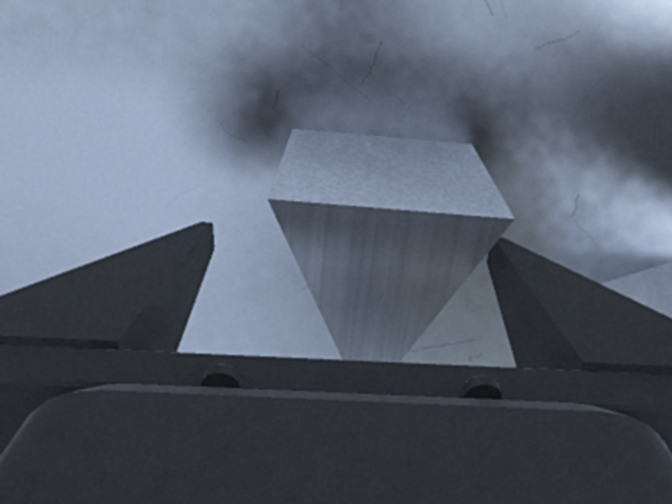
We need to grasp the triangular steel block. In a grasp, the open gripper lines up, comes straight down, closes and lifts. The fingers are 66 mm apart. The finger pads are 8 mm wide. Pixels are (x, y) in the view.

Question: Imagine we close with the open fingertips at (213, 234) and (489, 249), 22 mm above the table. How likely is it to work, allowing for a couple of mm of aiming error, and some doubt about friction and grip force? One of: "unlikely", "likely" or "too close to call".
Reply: too close to call
